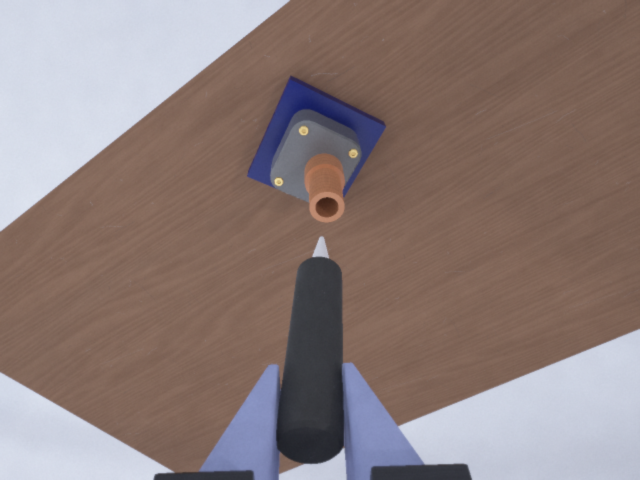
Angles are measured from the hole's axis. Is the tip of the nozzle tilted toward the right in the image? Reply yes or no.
yes
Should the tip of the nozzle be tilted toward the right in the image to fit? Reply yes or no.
no
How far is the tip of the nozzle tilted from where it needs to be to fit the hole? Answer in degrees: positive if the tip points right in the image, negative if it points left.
+4°
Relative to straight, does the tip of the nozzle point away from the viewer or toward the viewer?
away
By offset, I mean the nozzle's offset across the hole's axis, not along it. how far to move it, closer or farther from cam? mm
farther, 3.2 mm
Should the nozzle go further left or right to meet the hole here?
right
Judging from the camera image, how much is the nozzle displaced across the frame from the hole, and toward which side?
3.1 mm toward the left
